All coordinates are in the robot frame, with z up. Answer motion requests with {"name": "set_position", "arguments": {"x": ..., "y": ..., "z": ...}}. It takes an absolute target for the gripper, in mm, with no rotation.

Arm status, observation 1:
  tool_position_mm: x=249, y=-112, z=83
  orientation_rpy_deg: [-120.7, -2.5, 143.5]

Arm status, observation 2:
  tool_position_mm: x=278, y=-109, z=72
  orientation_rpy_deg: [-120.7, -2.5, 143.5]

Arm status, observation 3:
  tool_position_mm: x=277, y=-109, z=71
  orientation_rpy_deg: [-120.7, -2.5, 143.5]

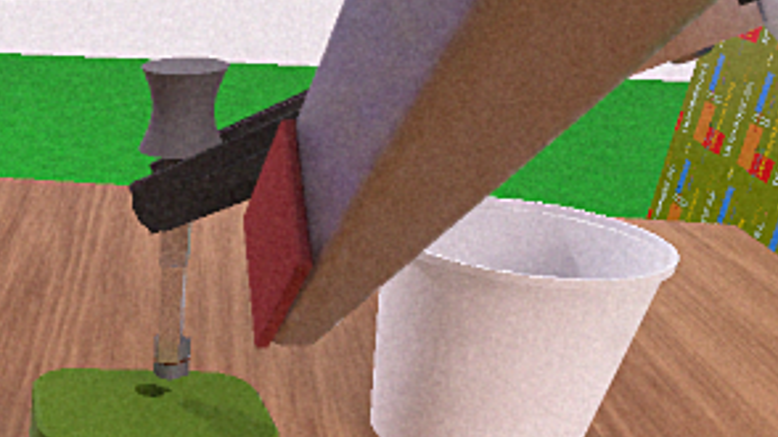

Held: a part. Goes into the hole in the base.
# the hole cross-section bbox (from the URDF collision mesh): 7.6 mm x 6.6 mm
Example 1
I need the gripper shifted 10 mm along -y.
{"name": "set_position", "arguments": {"x": 277, "y": -119, "z": 71}}
